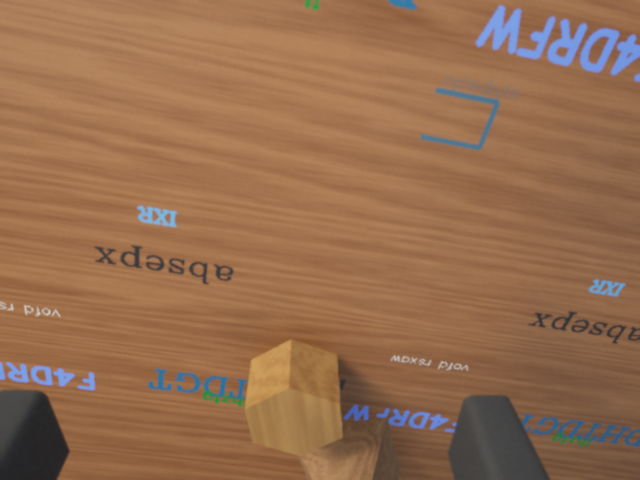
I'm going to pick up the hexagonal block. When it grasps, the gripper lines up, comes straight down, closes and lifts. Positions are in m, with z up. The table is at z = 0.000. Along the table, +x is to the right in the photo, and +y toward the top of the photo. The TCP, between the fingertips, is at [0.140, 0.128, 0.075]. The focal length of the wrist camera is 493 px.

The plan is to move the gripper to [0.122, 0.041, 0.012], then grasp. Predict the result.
A finger catches its edge, and pushes it aside.

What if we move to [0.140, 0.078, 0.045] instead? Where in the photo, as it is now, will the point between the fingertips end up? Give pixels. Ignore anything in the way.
[278, 444]

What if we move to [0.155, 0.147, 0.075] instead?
[332, 363]

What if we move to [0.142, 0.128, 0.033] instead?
[281, 297]

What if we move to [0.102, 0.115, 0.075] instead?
[94, 465]

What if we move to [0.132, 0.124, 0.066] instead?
[230, 401]
